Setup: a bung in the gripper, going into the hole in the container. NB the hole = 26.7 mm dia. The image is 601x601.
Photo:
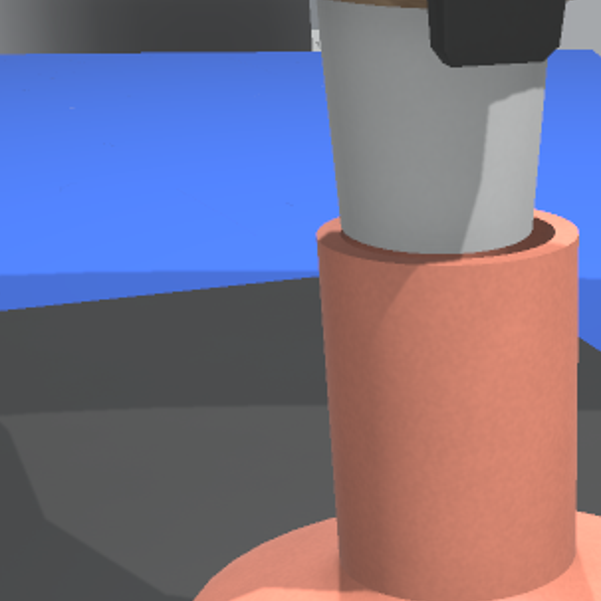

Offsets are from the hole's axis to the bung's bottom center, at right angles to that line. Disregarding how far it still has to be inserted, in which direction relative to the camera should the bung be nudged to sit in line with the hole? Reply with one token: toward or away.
away
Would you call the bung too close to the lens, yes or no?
Yes
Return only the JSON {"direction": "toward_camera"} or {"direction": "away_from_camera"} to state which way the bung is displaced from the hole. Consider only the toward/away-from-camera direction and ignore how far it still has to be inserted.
{"direction": "toward_camera"}
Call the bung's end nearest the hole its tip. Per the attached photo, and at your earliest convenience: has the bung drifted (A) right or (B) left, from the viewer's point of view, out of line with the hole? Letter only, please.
B
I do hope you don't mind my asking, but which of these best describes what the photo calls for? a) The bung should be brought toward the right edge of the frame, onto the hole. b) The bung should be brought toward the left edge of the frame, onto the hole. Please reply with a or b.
a
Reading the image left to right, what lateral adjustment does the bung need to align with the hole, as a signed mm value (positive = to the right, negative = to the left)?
+1.4 mm
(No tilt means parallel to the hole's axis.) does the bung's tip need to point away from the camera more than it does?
no
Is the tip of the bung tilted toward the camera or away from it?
away
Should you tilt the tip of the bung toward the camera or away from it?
toward
